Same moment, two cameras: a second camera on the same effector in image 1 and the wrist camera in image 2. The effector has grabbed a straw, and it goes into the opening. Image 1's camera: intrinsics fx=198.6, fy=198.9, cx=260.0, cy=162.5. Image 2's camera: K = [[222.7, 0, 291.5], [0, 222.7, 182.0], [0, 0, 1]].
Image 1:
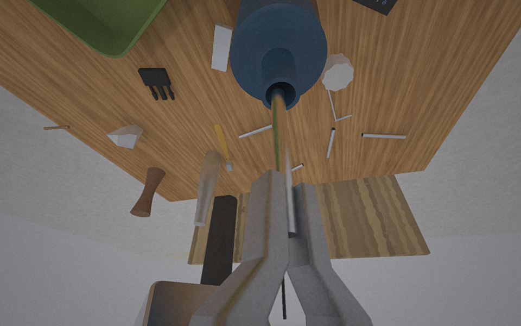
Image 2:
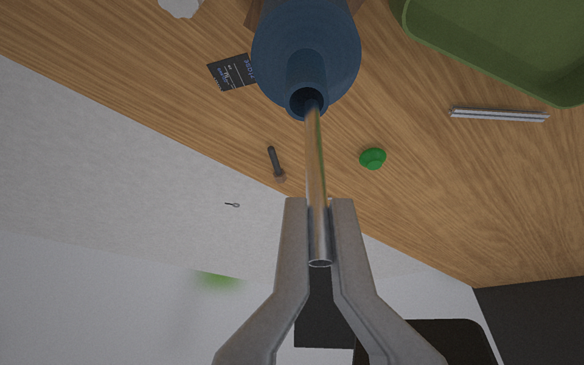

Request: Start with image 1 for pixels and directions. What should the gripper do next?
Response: It's lined up and straight, so slide it straight in.
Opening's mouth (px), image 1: (280, 95)
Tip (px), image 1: (277, 94)
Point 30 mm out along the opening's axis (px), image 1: (283, 137)
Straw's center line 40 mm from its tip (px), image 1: (281, 156)
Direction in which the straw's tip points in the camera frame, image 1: [0.02, -0.80, 0.59]
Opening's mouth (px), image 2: (306, 103)
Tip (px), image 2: (311, 105)
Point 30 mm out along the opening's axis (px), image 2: (307, 150)
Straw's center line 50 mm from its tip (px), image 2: (316, 199)
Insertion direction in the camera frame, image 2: [0.02, -0.81, 0.59]
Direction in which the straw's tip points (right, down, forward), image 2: [0.02, -0.80, 0.59]
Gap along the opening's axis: 1.2 mm
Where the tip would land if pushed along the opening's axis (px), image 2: (311, 104)
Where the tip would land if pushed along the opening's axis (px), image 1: (277, 93)
